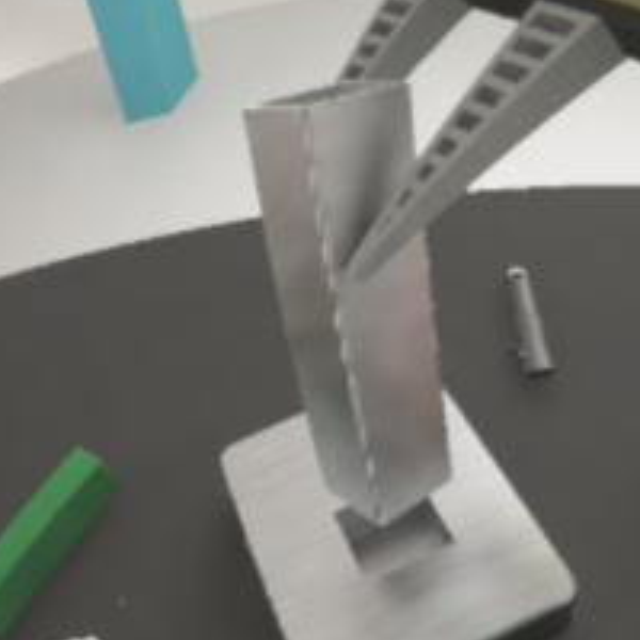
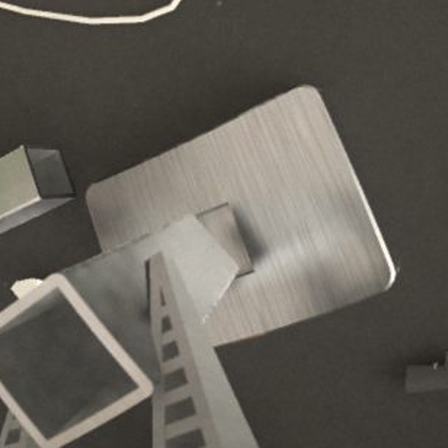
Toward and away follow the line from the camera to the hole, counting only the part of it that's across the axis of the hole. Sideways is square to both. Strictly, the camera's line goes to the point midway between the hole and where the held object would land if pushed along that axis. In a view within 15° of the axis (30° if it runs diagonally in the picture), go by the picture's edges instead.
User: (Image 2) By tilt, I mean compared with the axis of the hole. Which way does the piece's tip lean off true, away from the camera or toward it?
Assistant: Away
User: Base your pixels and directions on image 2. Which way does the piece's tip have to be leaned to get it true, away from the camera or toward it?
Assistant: Toward
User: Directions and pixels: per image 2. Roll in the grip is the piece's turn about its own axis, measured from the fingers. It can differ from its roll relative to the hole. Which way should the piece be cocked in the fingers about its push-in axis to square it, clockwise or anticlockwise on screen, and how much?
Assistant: clockwise, 7°
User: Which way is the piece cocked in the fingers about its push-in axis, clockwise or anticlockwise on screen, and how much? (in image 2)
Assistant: anticlockwise, 7°
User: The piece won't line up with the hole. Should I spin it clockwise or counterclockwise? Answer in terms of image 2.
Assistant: Spin it 19° clockwise.
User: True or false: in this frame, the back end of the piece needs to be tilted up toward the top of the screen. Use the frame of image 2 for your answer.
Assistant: True
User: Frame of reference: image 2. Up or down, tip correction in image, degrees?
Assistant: Down 6°
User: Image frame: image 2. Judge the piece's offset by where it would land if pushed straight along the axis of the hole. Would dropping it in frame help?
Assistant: No
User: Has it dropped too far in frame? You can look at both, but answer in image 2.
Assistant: Yes
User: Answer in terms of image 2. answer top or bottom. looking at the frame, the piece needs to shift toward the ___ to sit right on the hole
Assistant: top
